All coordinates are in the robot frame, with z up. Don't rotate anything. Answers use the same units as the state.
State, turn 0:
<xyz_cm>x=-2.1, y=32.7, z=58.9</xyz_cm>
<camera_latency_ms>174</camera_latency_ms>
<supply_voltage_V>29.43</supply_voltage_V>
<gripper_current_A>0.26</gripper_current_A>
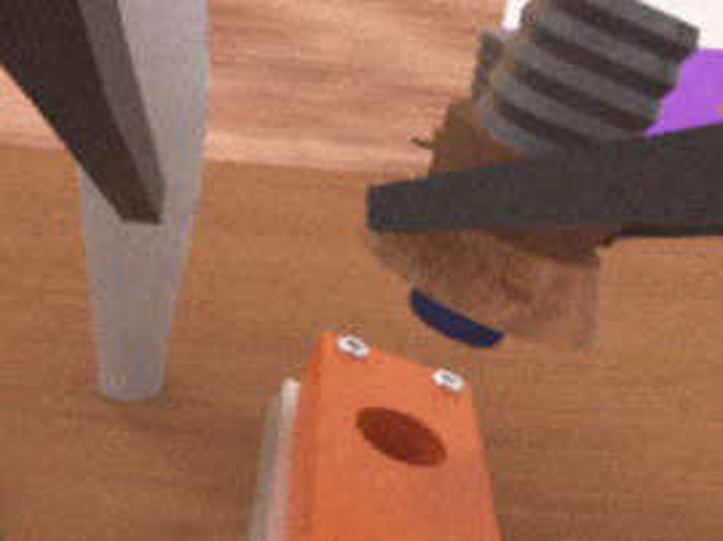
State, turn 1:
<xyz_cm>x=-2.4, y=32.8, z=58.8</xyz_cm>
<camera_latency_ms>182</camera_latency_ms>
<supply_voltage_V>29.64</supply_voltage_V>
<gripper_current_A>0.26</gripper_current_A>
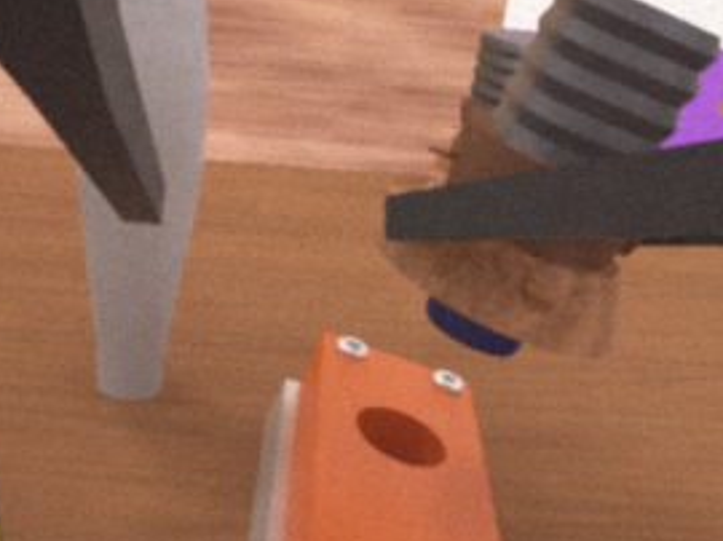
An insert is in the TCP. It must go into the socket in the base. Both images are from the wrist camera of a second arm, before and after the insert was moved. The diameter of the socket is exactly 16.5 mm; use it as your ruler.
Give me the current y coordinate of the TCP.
32.8 cm
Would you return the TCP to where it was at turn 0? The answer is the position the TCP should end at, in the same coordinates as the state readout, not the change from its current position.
x=-2.1, y=32.7, z=58.9
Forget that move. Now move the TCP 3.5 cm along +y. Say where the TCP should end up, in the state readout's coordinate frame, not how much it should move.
x=-2.4, y=36.3, z=58.8
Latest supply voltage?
29.64 V
